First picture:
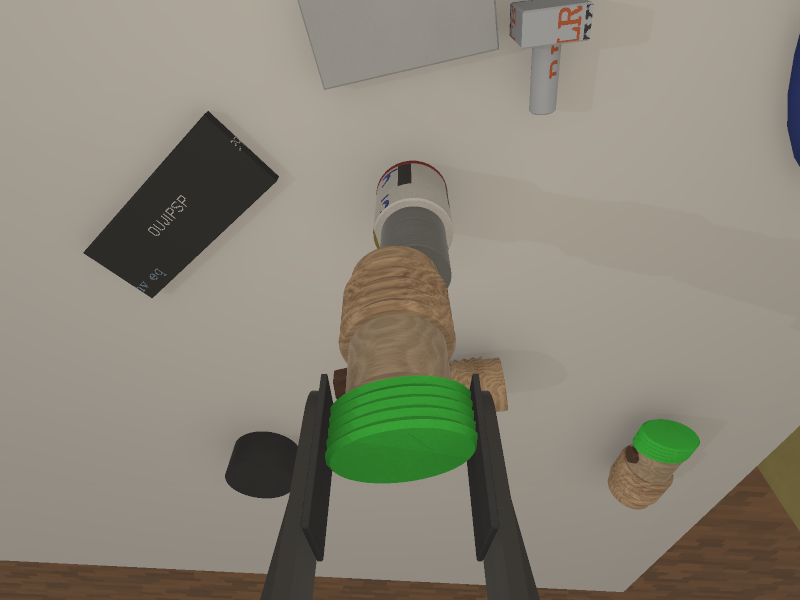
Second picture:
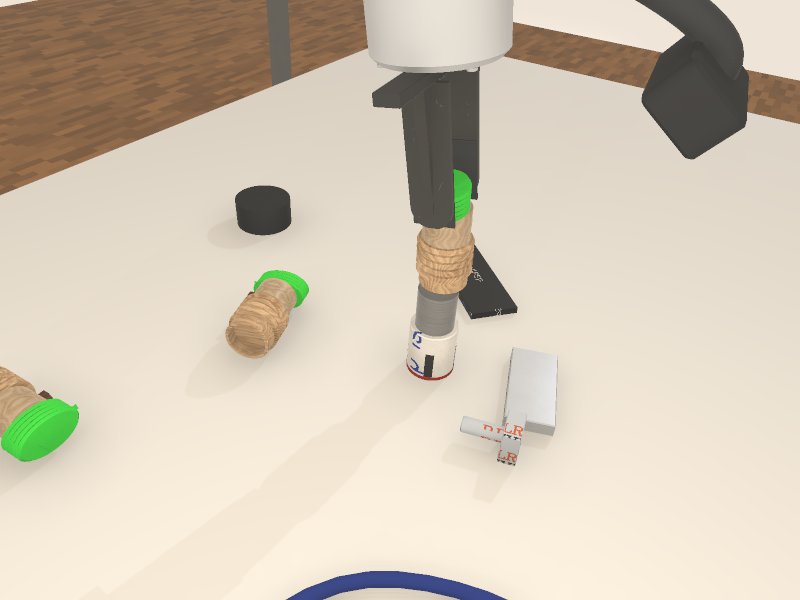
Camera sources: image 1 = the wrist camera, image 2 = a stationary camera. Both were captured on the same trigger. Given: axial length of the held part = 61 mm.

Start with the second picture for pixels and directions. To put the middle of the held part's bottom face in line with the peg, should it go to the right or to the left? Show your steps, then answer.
Leading end at [442, 279], peg at [438, 288]
Gap along the axis ≈ 2.4 mm
Pushed straight on, it lands at [442, 283]
Its miss has a component of 3.1 px to the right
Scale that way ≈ 1.75 px/mm
Offset = 3.1 / 1.75 = 1.8 mm
Answer: Left
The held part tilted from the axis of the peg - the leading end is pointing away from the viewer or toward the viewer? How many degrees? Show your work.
Leading end at [442, 279]
30 mm back along its center line: [446, 235]
If it were straight, that would be at [448, 234]
The difference has a component of 0.7 px toward the viewer
At about 0.96 px/mm, that's 0.7 / 0.96 = 0.7 mm
Its back end leans asin(0.7 / 30) = 1° that way, so its leading end points away from the viewer
Answer: Away, 1°
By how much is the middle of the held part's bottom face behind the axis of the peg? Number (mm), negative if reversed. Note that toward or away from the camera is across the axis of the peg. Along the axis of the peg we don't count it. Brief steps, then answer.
The second picture: leading end at [442, 279], peg at [438, 288]
The first picture: leading end at [395, 282], peg at [414, 277]
Let g be the gap along the axis, d the offset away from the second picture's camera, and s the offset to the right in the second picture
s ≈ 1.8 mm
In the second picture it looks 5.5 mm out along the axis: 0.81 g + 0.59 d = 5.5
In the first picture it looks -6.2 mm across the axis (right is positive): -0.97 d - 0.26 s = -6.2
Solving: g = 2.5 mm, d = 5.9 mm
Answer: 5.9
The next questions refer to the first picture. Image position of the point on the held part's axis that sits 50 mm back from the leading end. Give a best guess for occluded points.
[399, 413]
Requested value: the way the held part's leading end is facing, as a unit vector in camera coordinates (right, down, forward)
[-0.03, -0.64, 0.76]
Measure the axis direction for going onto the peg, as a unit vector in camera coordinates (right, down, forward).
[0.00, -0.63, 0.78]
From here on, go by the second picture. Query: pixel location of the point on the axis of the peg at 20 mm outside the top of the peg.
[442, 259]
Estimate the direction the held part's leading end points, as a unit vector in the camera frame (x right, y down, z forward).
[-0.02, 0.78, 0.63]
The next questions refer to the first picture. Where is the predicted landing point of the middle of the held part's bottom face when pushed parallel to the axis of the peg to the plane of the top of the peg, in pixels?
[395, 277]
